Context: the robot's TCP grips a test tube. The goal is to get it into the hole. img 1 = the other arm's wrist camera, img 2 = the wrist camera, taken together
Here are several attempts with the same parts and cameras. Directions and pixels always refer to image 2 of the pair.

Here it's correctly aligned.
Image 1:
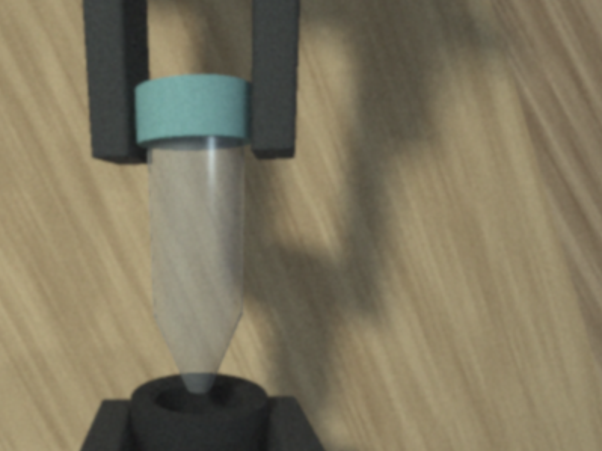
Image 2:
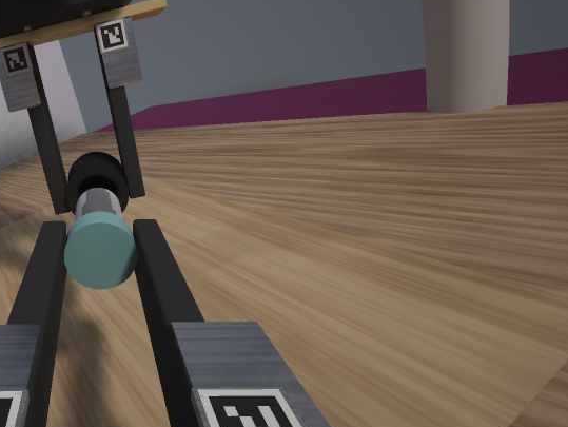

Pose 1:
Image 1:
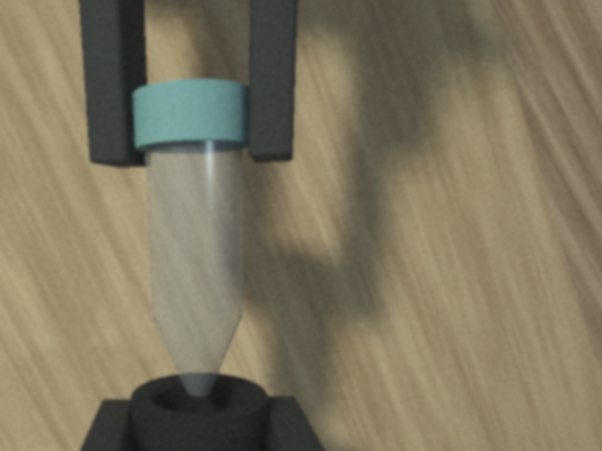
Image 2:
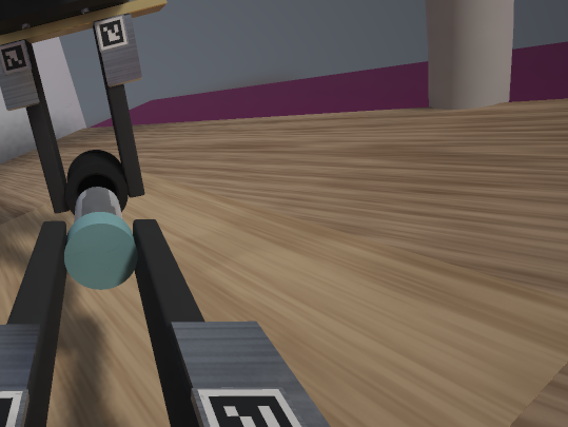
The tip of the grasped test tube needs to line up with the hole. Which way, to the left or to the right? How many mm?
0.0 mm
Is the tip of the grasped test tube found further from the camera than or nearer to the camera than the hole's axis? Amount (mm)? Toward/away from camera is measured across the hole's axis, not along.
Nearer, 0.1 mm
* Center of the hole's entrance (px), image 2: (96, 195)

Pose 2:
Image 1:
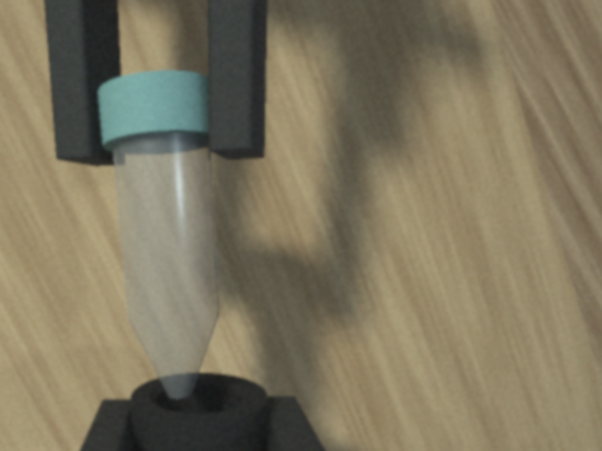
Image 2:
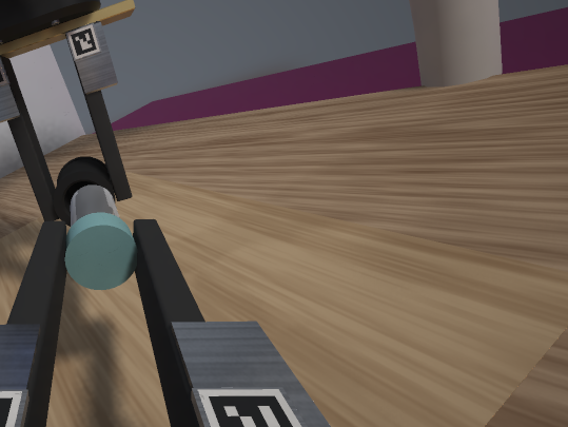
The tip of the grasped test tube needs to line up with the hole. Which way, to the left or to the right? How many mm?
Left, 3.4 mm
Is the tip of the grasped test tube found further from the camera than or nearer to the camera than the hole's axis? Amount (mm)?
Nearer, 6.8 mm
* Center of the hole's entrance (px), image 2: (84, 201)

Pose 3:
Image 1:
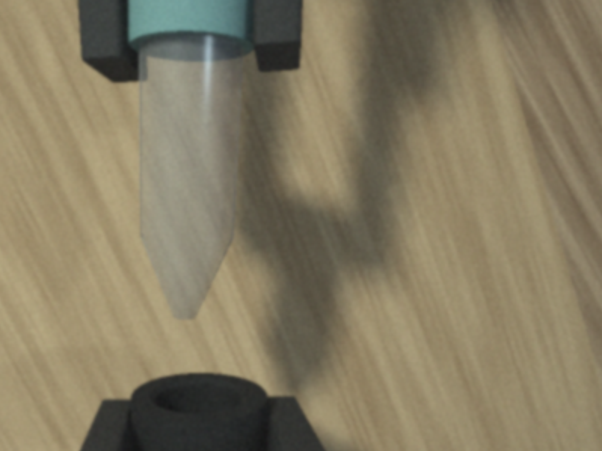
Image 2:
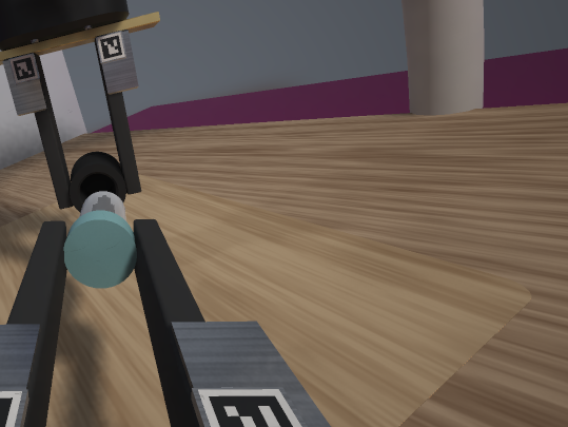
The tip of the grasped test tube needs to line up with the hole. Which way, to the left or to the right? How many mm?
Left, 3.8 mm
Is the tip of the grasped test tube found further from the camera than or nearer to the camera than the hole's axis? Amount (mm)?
Nearer, 0.1 mm
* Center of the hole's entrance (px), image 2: (97, 191)

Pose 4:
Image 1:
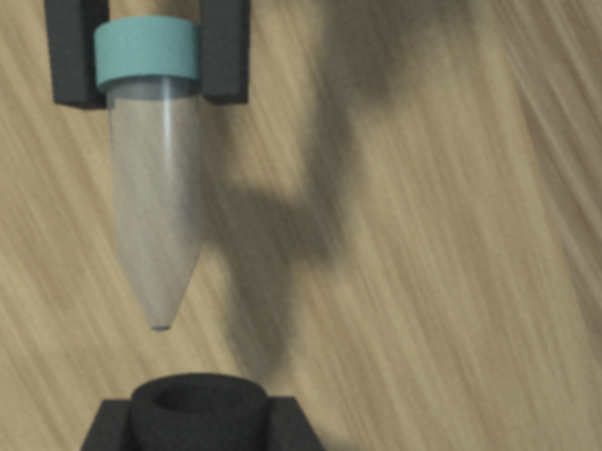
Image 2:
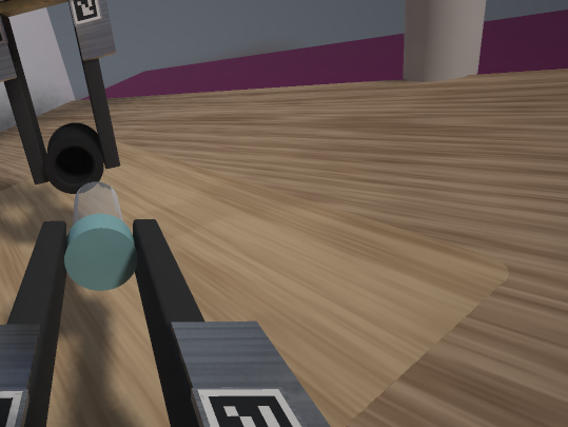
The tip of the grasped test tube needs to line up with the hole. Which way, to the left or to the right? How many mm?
Left, 13.6 mm
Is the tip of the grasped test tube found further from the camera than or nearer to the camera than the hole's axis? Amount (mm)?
Further, 8.3 mm
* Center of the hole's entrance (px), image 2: (74, 166)

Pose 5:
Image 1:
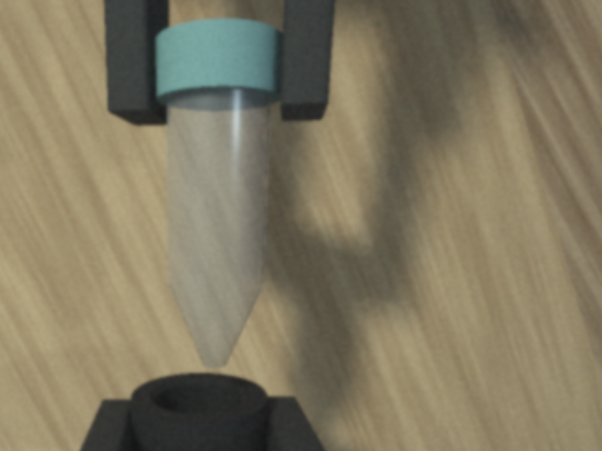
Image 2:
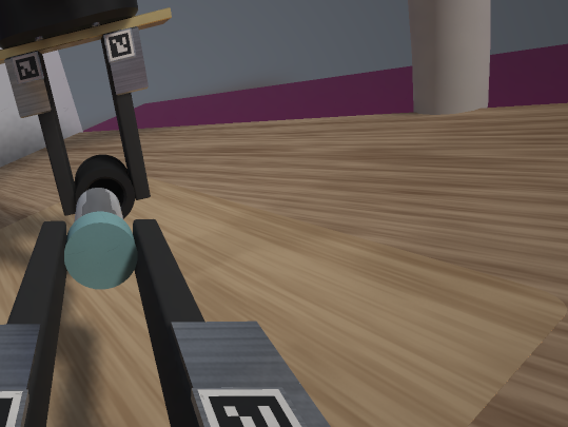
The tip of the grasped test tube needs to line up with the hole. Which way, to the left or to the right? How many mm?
Right, 4.8 mm
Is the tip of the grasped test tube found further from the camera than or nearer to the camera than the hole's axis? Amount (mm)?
Nearer, 5.1 mm
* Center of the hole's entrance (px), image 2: (105, 197)
